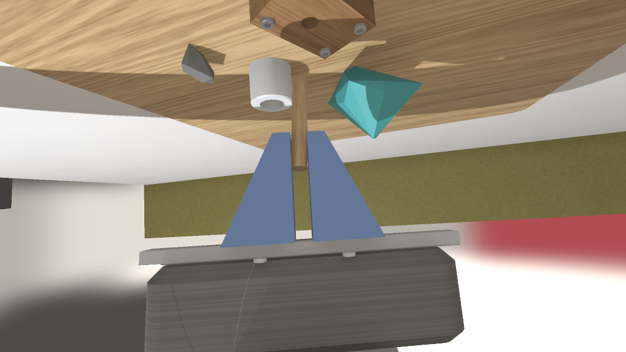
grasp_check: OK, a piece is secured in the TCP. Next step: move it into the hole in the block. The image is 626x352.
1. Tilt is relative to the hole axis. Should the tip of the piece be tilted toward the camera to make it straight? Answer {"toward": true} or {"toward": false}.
{"toward": true}

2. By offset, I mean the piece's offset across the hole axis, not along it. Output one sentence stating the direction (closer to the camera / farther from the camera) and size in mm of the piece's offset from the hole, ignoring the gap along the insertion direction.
The piece is 6 mm farther from the camera.

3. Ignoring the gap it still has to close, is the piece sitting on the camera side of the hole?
No

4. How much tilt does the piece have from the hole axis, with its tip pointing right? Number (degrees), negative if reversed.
3.7

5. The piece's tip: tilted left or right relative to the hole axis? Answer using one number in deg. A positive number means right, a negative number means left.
3.7
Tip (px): [299, 76]
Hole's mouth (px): [309, 24]
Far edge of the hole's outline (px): [310, 30]
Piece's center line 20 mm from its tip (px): [299, 113]
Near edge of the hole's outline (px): [309, 18]
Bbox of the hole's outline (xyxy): [301, 18, 318, 30]
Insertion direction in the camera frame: [-0.08, -0.99, 0.10]
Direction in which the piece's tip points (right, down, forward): [-0.01, -0.96, 0.28]
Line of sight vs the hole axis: 53.1°
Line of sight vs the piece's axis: 51.8°
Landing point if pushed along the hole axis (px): [296, 34]
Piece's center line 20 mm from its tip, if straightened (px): [302, 116]
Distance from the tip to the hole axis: 9 mm
